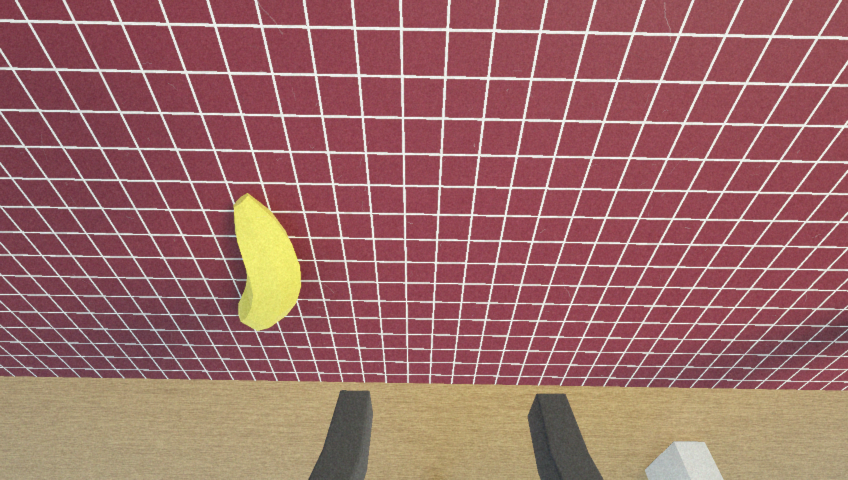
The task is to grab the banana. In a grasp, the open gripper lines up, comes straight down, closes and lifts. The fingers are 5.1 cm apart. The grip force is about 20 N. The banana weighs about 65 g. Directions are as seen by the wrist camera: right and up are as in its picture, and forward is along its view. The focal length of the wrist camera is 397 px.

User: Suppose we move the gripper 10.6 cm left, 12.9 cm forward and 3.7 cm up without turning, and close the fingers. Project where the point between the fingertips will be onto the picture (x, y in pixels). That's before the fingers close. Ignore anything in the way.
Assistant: (273, 264)

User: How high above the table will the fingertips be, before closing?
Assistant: 1.2 cm

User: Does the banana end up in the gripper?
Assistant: Yes

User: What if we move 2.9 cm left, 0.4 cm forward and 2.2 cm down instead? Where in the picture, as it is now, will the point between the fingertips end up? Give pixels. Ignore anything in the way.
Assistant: (364, 467)

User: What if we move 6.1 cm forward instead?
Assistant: (442, 351)

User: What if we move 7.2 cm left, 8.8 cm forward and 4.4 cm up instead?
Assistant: (306, 255)

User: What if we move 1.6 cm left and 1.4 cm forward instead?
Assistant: (404, 388)
